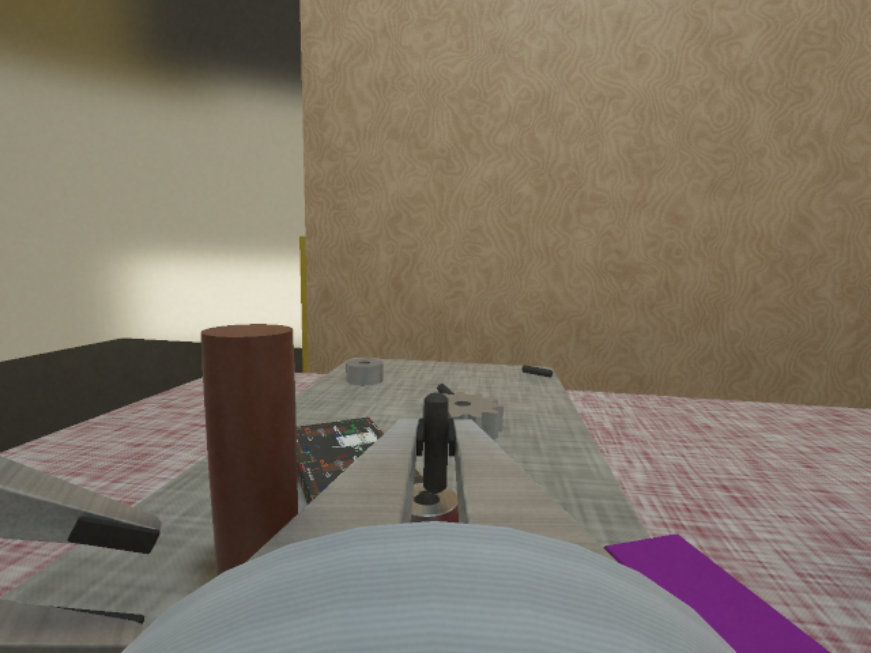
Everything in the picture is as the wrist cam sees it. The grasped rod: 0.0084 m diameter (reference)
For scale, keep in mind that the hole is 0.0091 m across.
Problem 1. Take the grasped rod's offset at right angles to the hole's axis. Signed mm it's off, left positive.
-3 mm
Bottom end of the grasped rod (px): (435, 489)
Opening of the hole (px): (426, 497)
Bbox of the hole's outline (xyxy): [414, 491, 439, 504]
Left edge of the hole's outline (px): (414, 497)
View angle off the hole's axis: 60 degrees
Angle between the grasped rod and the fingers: 90 degrees
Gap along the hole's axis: 0.4 cm
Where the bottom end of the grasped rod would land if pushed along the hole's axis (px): (434, 498)
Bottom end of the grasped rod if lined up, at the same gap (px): (427, 488)
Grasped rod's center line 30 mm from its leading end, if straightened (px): (437, 408)
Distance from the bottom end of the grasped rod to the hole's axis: 0.3 cm
